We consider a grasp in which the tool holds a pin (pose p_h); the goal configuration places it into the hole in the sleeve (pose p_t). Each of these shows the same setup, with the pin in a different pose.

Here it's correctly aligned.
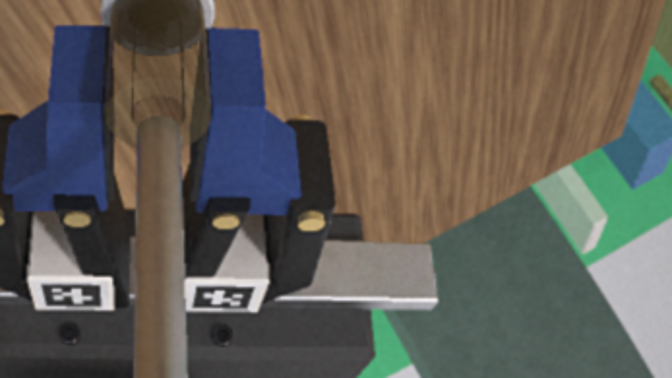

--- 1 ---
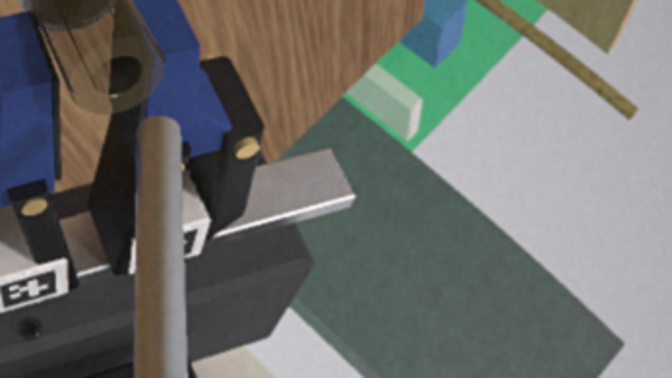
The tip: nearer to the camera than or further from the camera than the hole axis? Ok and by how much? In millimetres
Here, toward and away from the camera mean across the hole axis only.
0.8 mm further
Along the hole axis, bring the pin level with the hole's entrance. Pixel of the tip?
(129, 75)

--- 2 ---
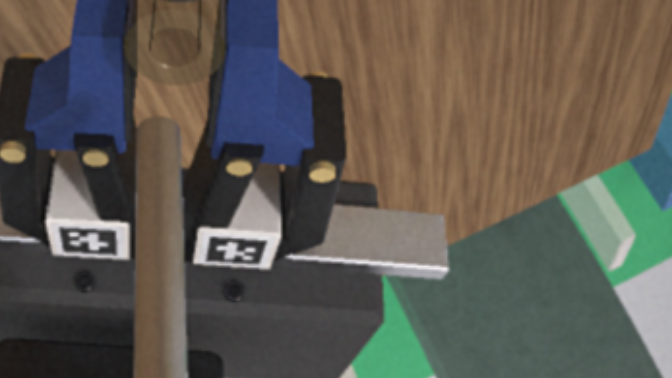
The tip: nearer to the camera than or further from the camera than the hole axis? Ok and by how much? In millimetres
2.5 mm further
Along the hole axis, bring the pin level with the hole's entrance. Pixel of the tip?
(163, 61)

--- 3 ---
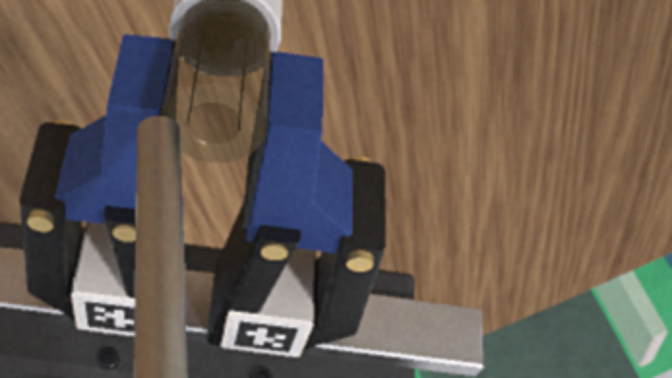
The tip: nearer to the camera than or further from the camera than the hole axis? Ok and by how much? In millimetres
0.1 mm nearer
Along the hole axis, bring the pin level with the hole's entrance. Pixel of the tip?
(161, 116)

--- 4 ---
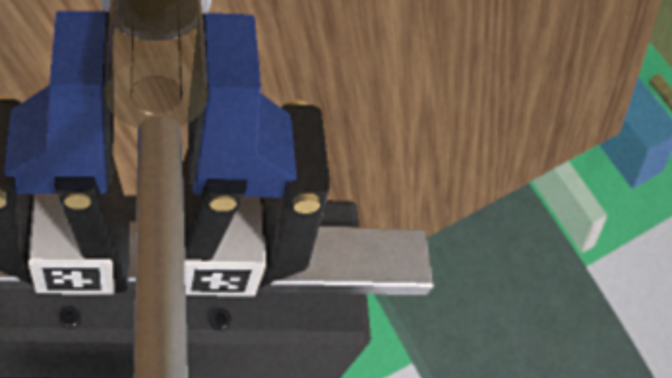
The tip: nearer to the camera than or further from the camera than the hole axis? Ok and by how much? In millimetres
0.6 mm nearer
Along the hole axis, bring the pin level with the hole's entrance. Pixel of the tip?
(159, 92)

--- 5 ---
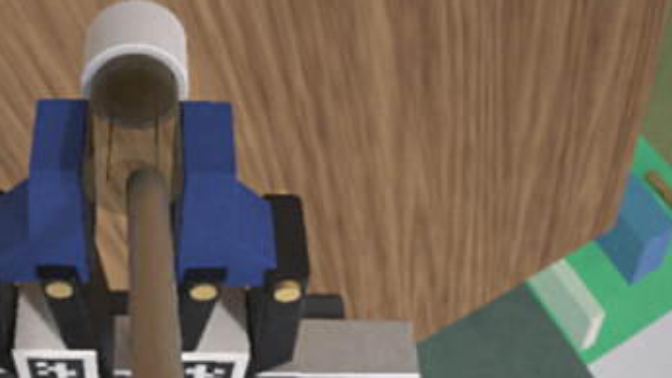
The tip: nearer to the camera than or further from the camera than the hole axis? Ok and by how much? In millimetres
0.1 mm nearer
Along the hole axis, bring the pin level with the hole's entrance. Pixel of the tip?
(146, 179)

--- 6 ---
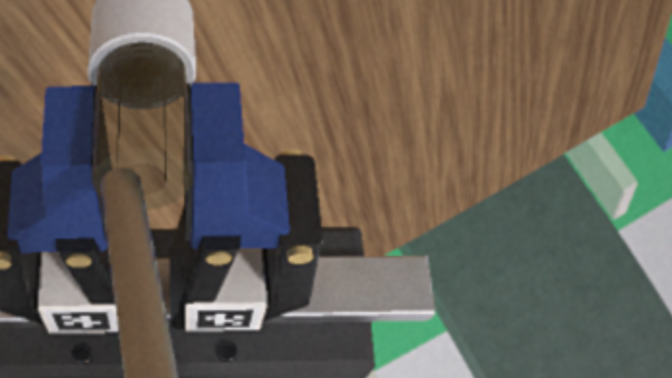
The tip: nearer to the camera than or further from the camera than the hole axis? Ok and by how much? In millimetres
2.1 mm nearer
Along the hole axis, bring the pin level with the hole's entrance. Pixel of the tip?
(121, 171)

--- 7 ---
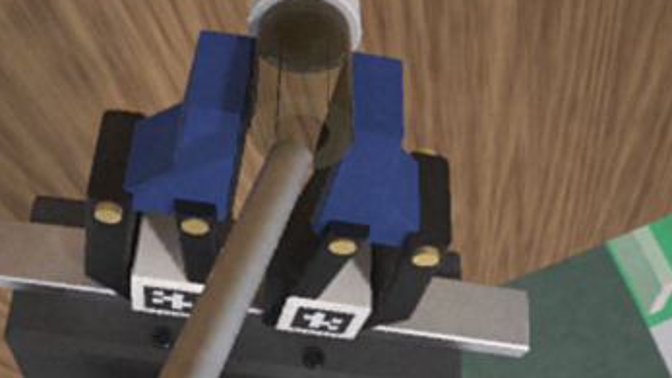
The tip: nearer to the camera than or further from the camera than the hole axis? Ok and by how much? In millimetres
0.7 mm further
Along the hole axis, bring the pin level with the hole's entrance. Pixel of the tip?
(292, 137)
